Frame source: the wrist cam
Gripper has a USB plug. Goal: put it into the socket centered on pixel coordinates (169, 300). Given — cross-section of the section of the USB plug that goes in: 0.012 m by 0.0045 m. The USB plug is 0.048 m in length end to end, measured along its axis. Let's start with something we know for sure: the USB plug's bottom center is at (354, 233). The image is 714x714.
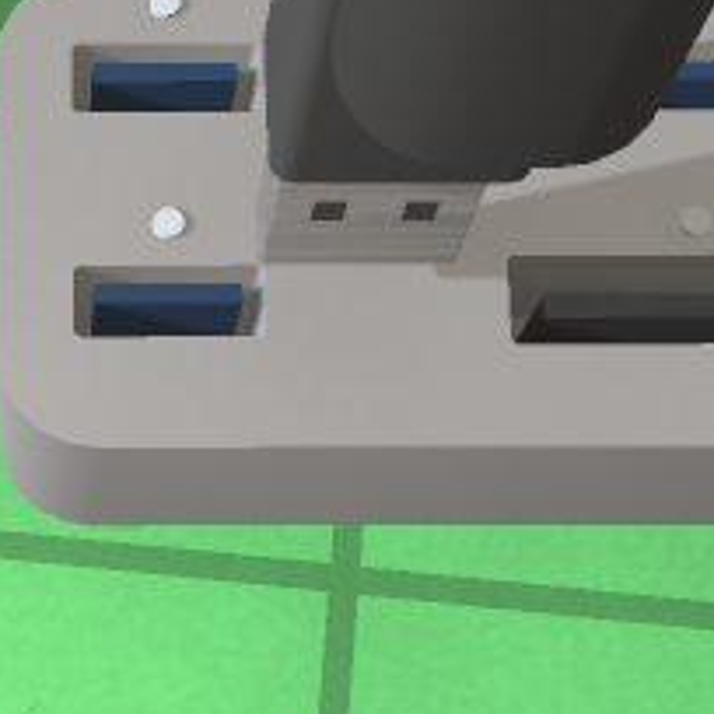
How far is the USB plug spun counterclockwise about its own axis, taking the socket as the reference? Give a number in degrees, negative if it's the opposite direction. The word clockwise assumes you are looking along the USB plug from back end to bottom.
0
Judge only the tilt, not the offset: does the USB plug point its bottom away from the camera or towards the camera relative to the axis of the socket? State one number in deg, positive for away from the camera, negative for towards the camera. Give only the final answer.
-5
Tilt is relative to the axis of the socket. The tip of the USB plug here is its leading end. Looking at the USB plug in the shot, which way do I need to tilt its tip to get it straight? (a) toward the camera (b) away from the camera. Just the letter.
b
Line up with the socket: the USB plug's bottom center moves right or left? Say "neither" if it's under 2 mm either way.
left
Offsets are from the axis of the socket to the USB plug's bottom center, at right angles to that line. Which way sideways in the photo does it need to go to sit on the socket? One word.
left
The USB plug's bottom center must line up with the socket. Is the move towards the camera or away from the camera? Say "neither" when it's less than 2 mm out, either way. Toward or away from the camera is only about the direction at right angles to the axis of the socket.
towards
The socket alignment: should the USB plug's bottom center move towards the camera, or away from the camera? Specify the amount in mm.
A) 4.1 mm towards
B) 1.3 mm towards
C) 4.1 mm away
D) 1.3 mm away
A
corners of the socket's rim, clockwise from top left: (72, 265), (265, 265), (266, 336), (73, 337)
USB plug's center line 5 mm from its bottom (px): (370, 184)
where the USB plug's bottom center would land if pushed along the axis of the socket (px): (337, 281)
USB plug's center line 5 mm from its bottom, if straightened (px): (369, 191)
